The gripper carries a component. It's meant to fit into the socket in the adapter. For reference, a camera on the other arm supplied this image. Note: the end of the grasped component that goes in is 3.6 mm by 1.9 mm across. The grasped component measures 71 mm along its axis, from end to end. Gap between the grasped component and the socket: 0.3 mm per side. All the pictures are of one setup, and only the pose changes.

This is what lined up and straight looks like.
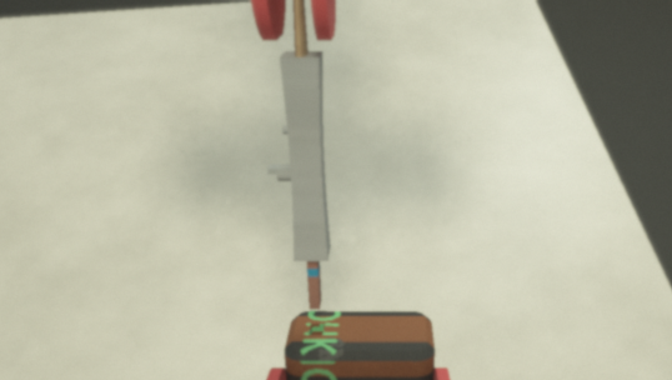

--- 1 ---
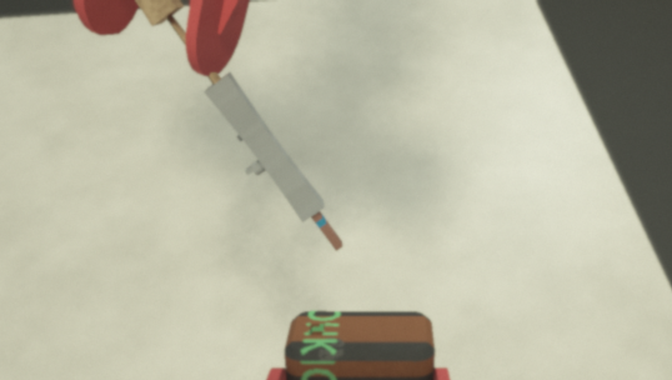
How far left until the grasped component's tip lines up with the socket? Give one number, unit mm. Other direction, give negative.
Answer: 5.2

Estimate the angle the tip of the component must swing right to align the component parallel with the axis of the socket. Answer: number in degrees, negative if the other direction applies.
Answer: -33

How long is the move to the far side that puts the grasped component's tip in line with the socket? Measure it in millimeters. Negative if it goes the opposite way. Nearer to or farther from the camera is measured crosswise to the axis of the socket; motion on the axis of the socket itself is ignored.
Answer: -32.3
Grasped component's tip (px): (339, 246)
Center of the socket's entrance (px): (316, 328)
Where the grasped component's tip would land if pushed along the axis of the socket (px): (339, 253)

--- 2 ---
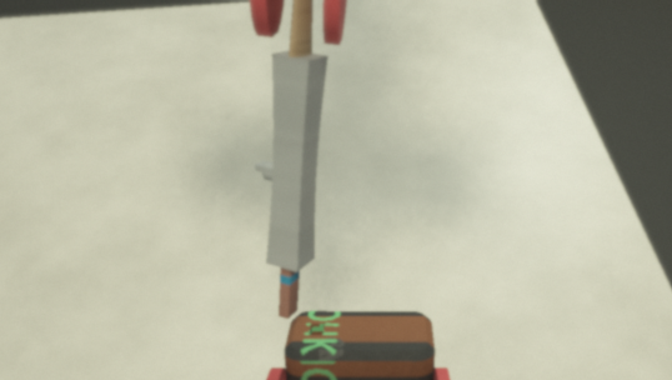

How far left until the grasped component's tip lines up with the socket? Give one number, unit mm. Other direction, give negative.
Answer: -4.9

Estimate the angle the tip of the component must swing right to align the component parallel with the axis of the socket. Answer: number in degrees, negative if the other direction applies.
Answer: 6

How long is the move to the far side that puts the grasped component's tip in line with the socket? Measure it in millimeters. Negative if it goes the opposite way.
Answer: 4.0
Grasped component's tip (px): (288, 313)
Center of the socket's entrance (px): (316, 328)
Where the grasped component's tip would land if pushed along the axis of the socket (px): (290, 342)

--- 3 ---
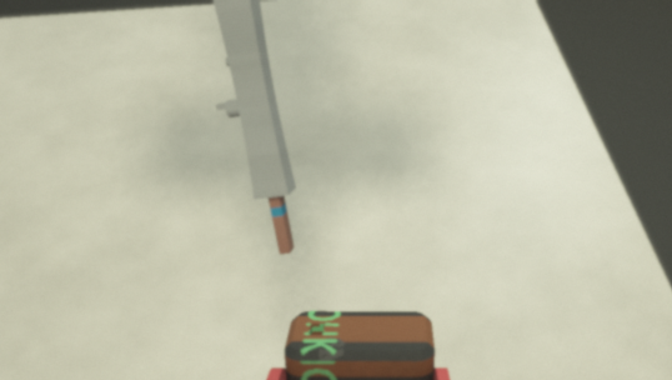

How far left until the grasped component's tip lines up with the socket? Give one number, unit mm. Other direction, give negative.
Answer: -4.3

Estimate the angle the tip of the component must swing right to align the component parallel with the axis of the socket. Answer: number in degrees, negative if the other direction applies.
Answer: -7

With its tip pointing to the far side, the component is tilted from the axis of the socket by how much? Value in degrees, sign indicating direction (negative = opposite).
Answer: -9
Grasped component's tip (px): (287, 251)
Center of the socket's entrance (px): (316, 328)
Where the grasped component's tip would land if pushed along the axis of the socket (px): (292, 328)

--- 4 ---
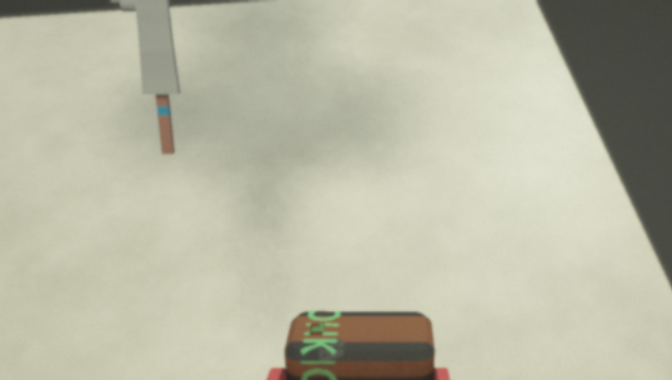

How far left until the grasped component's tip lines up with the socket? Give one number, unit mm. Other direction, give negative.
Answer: -22.6

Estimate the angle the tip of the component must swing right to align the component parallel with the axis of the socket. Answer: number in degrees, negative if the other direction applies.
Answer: 2

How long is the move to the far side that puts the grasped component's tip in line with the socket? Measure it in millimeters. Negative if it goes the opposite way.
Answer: -16.6

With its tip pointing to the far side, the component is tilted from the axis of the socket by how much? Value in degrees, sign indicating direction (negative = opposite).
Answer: -10
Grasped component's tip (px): (168, 153)
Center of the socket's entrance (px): (316, 328)
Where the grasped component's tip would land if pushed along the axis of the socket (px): (191, 299)

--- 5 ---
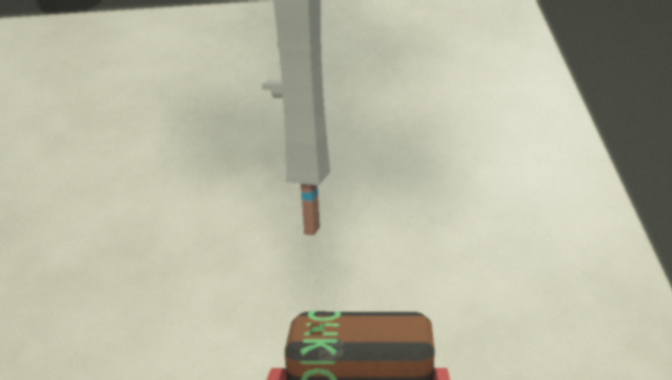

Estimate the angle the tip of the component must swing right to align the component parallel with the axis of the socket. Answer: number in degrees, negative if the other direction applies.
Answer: 0

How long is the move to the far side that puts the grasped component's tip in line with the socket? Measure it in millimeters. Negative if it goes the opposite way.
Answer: -4.6

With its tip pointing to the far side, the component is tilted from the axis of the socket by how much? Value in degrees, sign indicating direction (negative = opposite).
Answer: 3
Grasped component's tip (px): (312, 231)
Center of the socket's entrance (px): (316, 328)
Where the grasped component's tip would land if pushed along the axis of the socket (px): (316, 316)

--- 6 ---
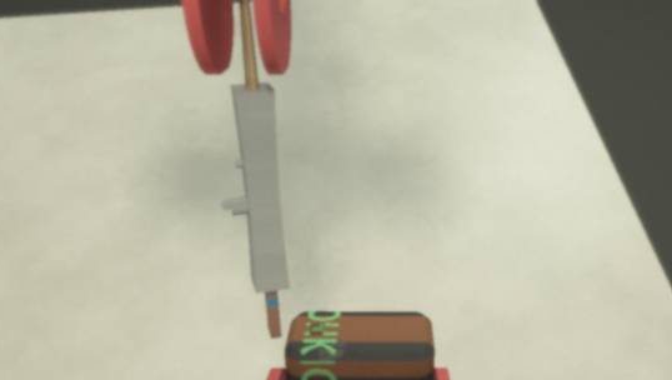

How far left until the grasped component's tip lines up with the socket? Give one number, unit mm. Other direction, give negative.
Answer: -7.5

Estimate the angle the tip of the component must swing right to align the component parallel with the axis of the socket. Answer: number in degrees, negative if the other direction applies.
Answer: 0

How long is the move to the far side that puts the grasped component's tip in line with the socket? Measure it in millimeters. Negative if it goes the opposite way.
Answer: 1.8

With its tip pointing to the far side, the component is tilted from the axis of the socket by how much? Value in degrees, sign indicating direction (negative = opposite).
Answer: 0
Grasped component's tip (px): (274, 333)
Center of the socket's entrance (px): (316, 328)
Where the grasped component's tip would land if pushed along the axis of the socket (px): (275, 337)

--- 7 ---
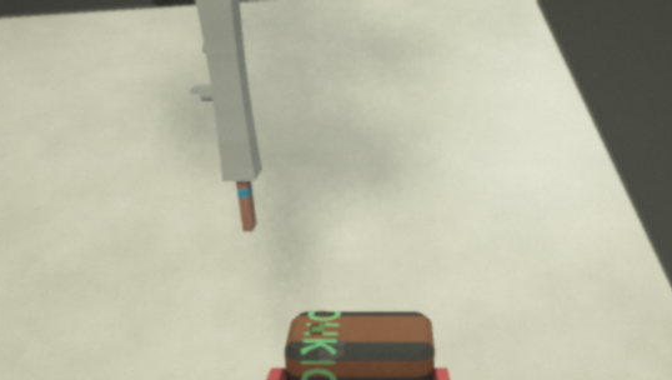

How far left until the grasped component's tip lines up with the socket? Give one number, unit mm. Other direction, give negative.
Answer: -10.6

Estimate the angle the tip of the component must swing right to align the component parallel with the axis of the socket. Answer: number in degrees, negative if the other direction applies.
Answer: -2

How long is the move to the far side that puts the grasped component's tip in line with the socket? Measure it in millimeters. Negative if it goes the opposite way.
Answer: -11.4

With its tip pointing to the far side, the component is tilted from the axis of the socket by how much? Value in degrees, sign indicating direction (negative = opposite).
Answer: 0
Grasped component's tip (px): (250, 227)
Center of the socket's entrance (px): (316, 328)
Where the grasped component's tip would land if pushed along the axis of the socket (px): (257, 303)
